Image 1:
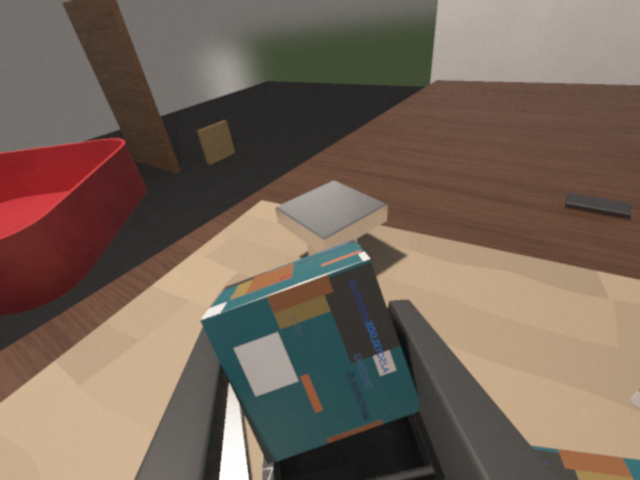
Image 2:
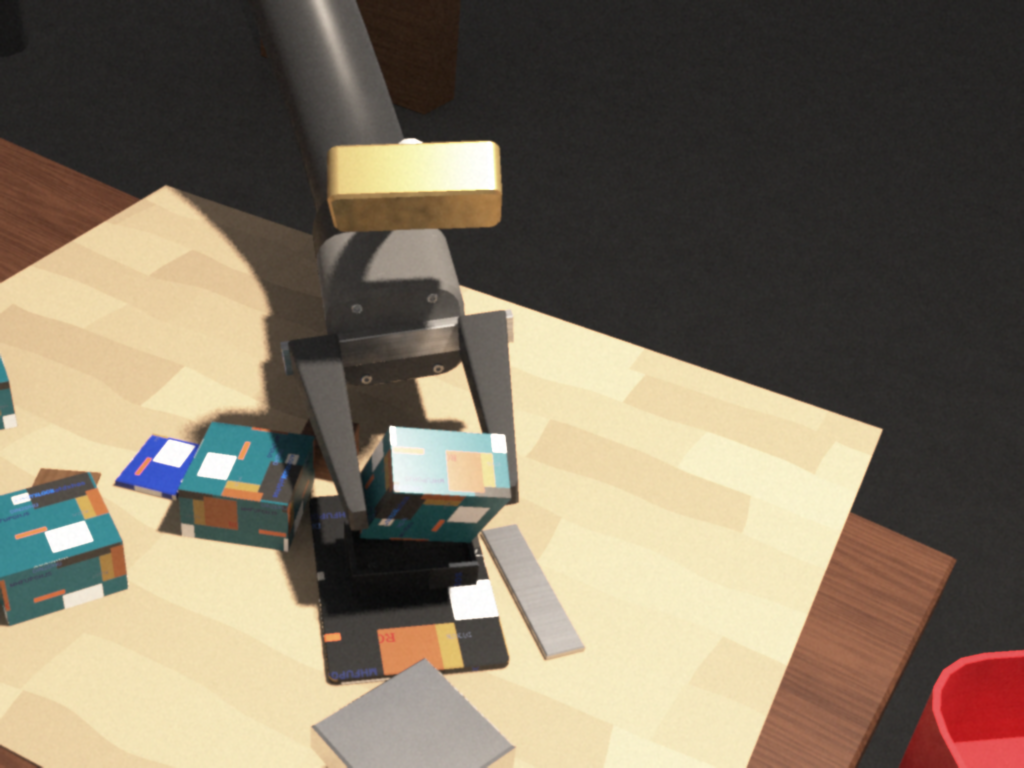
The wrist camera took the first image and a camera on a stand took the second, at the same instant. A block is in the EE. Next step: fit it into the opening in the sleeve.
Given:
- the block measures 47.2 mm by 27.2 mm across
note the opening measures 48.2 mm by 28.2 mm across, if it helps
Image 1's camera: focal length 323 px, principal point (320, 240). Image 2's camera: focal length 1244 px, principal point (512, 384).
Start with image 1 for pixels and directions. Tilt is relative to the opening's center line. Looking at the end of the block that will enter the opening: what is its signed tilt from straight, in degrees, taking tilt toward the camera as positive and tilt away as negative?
25°
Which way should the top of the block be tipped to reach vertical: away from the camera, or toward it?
toward
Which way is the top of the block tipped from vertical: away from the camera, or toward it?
away
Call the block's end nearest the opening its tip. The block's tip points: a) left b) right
b
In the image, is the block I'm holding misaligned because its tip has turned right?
Yes
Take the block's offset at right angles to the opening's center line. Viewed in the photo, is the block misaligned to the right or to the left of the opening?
Left
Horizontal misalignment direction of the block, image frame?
left
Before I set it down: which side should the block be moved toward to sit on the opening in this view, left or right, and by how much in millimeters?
Right, 1 millimeter
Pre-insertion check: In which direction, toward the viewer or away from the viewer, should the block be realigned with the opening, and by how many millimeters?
Toward the viewer, 1 mm
